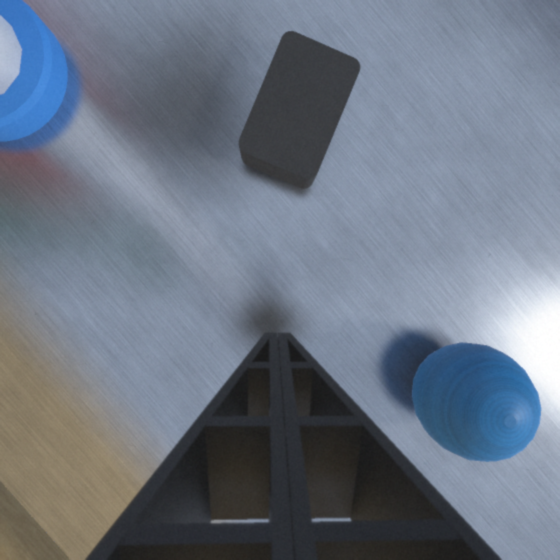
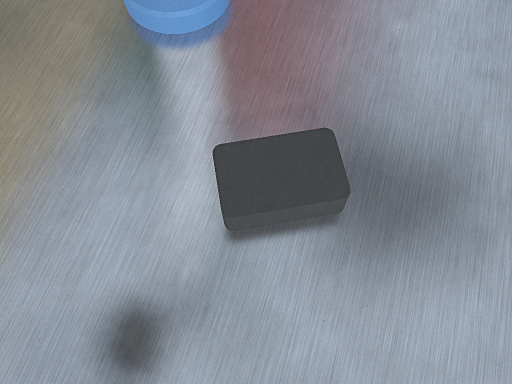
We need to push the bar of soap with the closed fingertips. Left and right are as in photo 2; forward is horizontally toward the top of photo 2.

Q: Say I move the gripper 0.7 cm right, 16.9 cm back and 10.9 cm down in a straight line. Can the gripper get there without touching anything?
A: No.
